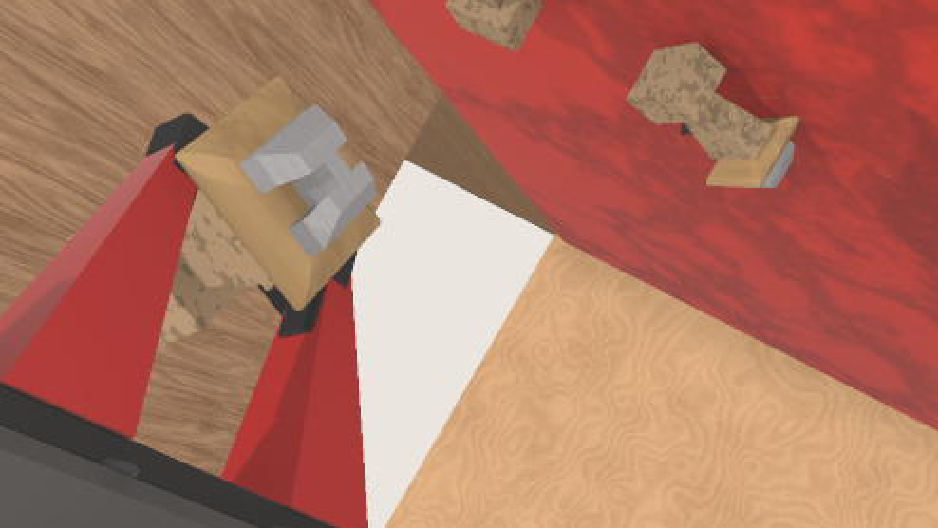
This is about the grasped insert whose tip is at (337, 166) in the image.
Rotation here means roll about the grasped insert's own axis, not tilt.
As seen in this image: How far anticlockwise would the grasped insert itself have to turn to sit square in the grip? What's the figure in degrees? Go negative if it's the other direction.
+25
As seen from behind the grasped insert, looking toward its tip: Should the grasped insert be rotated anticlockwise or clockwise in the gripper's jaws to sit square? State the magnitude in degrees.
Clockwise, 25°
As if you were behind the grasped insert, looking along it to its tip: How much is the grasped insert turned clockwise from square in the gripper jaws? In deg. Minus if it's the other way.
-25
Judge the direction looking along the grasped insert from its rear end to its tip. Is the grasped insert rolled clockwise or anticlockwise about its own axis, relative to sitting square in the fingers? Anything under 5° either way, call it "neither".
Anticlockwise
